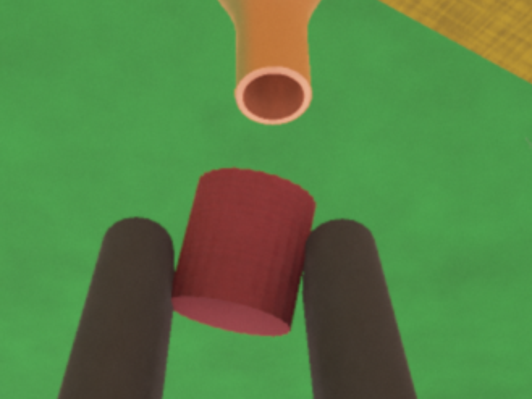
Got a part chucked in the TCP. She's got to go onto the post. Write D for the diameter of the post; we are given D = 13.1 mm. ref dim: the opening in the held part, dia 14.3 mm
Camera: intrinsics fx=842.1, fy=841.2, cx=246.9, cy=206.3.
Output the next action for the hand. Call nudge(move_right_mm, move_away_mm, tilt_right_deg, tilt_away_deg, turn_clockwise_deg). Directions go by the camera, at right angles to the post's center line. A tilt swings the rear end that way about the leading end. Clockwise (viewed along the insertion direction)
nudge(3.0, 0.1, 13, -20, 0)
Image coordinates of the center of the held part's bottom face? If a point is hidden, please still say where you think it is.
(257, 194)
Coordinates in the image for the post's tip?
(273, 97)
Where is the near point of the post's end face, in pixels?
(273, 67)
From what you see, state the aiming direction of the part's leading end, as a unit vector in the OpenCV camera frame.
[0.21, -0.91, 0.35]
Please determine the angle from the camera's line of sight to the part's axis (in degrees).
68 deg
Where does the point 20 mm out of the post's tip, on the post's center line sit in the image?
(276, 182)
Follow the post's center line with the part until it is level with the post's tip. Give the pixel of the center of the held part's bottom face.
(256, 97)
